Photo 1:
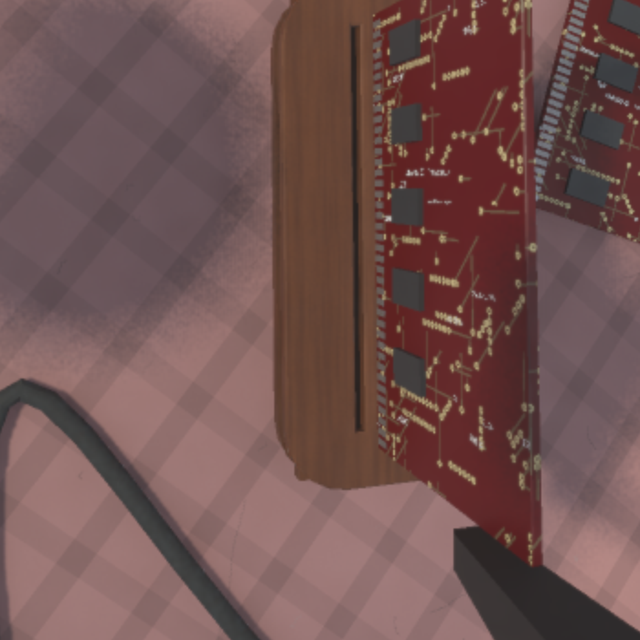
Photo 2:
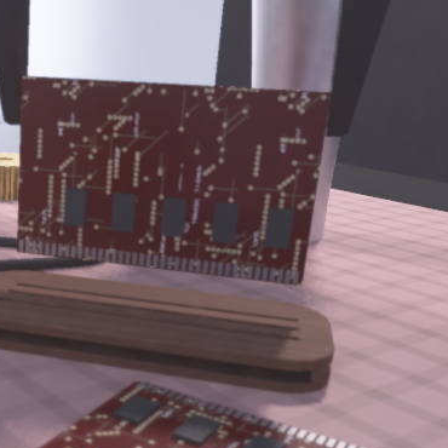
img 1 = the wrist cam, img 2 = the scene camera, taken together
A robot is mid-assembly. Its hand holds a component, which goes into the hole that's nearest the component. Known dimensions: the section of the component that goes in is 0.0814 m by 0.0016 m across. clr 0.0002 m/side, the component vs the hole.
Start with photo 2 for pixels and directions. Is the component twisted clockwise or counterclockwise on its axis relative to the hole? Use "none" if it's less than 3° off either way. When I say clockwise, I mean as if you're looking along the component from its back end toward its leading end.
none
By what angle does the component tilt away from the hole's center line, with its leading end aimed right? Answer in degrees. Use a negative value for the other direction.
0
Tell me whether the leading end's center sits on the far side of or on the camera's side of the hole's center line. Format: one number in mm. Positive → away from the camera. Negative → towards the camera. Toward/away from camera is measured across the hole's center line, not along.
-0.1
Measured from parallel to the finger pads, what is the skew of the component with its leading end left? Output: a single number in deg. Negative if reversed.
2
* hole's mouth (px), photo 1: (358, 227)
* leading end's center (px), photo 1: (378, 229)
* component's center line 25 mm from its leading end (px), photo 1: (440, 236)
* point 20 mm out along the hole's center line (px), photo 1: (399, 232)
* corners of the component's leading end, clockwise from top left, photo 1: (372, 25), (380, 25), (385, 436), (377, 437)
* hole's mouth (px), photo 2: (150, 301)
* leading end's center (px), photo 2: (152, 267)
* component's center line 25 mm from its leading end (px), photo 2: (160, 180)
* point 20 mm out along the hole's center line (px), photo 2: (155, 233)
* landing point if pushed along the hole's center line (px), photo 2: (150, 301)
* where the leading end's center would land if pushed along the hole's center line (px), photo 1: (359, 227)
